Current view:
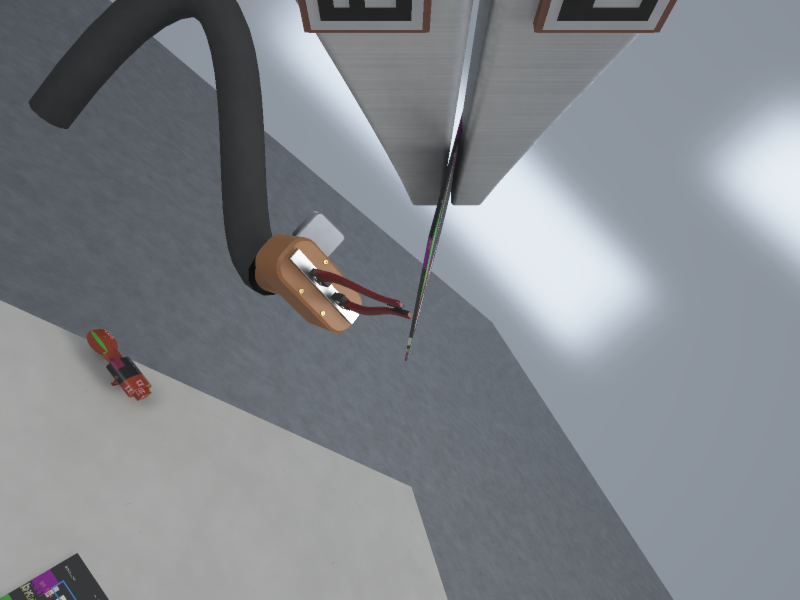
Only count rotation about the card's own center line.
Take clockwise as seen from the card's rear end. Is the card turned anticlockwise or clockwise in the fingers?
Clockwise
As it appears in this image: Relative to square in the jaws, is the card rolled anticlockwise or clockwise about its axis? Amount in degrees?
Clockwise, 15°
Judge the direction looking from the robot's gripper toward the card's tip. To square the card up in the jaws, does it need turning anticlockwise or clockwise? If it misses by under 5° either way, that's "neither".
Anticlockwise
